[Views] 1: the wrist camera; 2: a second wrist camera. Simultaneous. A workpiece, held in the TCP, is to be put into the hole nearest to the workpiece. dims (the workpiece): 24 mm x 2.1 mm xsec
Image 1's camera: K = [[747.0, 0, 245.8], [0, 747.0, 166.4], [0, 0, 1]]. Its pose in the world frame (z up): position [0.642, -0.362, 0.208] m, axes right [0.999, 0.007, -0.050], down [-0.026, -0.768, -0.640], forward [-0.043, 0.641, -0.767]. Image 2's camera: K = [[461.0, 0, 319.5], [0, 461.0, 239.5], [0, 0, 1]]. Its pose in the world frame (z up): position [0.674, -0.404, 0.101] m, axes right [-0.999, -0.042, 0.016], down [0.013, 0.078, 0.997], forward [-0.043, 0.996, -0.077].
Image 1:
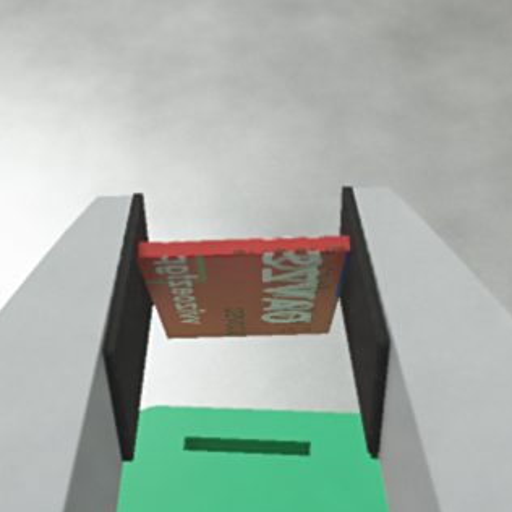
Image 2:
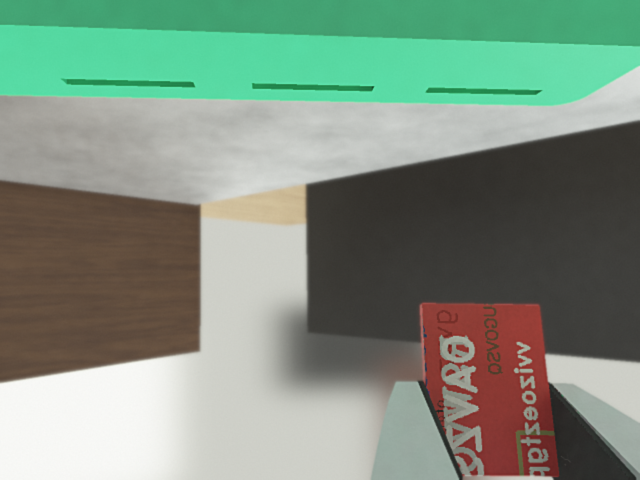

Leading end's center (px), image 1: x=247, y=330
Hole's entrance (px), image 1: x=246, y=446
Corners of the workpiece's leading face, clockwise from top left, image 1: x=167, y=325, x=327, y=320, x=328, y=334, x=167, y=339
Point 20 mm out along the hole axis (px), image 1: x=241, y=405
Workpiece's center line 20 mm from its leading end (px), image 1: x=245, y=283
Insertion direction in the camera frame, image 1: [0.05, 0.64, 0.77]
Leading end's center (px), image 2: x=479, y=304
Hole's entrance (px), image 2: x=483, y=91
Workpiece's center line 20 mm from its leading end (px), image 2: x=487, y=407
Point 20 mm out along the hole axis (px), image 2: x=487, y=185
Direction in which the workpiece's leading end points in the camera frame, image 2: [0.01, -0.96, 0.27]
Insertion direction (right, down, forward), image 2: [-0.02, -1.00, 0.08]
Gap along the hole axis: 44 mm
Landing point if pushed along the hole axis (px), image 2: x=470, y=94
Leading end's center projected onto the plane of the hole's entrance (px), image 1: x=258, y=437

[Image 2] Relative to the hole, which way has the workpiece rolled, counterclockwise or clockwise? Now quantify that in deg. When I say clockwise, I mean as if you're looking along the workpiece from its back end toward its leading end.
5° counterclockwise

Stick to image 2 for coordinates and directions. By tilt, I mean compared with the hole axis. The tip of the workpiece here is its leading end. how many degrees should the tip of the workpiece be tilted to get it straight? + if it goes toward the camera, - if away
+11°

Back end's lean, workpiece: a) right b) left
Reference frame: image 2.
a

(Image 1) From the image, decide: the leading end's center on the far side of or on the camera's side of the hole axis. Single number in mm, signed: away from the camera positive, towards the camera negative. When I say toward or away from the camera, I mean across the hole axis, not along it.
1
